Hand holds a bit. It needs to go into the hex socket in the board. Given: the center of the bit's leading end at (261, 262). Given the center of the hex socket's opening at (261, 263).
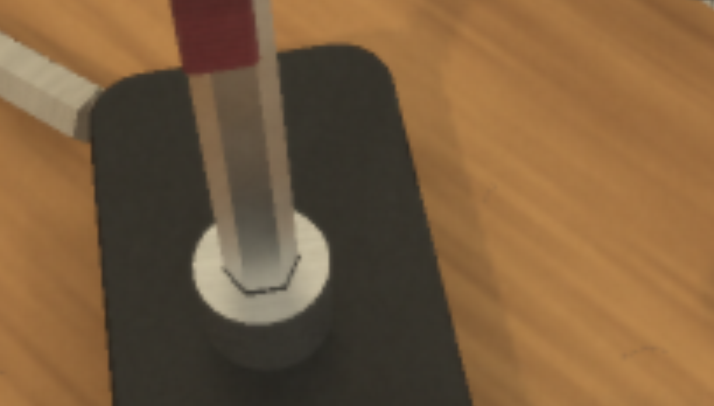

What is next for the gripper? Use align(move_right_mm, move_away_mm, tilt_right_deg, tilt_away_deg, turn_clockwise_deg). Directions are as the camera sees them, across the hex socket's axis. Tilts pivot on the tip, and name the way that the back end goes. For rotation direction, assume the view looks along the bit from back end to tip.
align(0.0, 0.0, 0, 0, 0)
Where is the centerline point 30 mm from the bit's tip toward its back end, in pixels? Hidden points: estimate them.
(241, 127)
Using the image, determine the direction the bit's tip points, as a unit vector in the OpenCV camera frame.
[0.06, 0.61, 0.79]
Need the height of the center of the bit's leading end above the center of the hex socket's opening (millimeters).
0.1 mm
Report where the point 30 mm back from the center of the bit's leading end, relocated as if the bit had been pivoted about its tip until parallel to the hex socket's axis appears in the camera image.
(241, 127)
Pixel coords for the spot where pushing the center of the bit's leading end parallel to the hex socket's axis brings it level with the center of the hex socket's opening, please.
(261, 263)
